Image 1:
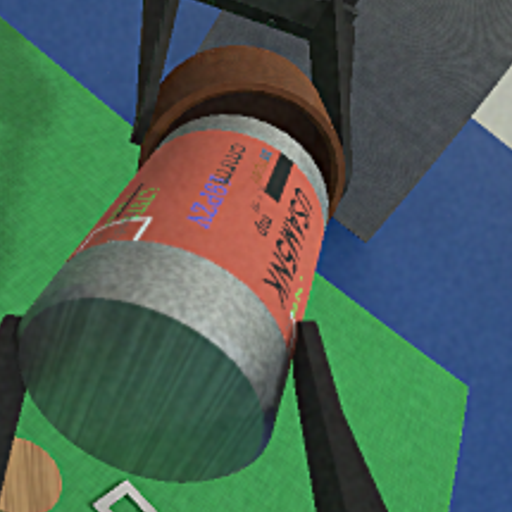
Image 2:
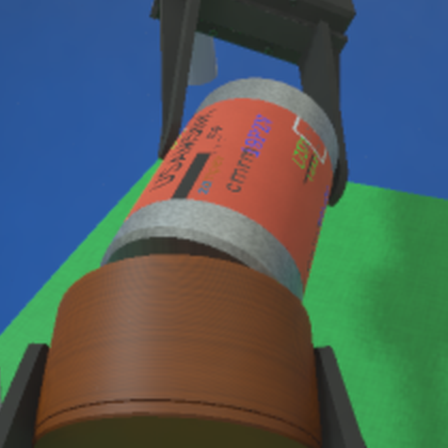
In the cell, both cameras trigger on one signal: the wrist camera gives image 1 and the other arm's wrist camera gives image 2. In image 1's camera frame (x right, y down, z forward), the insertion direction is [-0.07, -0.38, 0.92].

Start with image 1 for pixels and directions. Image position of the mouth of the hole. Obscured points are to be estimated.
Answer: (241, 180)

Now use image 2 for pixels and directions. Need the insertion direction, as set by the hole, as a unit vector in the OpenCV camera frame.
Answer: [0.02, 0.67, -0.74]

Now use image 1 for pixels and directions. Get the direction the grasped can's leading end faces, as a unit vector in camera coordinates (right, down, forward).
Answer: [0.22, -0.37, 0.90]

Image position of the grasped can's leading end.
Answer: (236, 198)

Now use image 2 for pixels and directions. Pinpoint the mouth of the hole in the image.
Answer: (183, 335)

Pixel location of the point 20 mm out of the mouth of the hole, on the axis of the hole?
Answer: (186, 282)

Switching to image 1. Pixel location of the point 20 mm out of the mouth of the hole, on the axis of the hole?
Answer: (245, 209)

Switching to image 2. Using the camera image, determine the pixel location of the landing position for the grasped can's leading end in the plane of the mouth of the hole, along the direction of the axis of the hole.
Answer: (190, 339)

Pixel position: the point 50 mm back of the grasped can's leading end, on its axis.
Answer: (234, 211)

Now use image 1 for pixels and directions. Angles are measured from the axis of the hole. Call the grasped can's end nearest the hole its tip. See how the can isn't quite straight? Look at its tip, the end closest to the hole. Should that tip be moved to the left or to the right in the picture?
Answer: Left

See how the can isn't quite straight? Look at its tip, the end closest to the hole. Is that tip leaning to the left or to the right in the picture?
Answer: Right

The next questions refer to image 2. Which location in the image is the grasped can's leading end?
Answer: (191, 310)

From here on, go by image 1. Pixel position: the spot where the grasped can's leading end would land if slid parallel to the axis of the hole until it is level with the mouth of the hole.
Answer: (234, 184)

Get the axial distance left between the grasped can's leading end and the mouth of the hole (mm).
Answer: 10.5 mm

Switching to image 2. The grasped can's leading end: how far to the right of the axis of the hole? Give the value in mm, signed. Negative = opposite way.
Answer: 2.0

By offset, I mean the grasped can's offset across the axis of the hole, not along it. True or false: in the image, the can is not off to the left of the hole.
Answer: True
